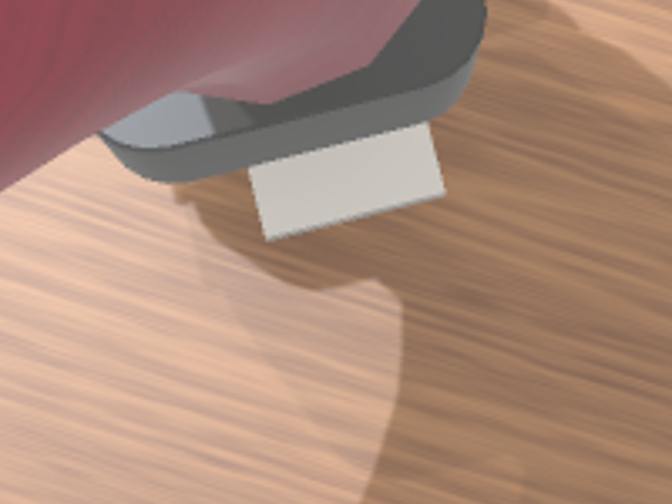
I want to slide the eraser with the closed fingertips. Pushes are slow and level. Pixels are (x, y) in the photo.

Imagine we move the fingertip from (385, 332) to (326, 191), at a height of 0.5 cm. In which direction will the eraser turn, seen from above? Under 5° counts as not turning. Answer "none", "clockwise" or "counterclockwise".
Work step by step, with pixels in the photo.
In the photo, it goes mostly up.
The center of mass is at (346, 181).
The push's line passes left of the center of mass.
Pushing up, left of the center of mass, turns it clockwise.
Answer: clockwise
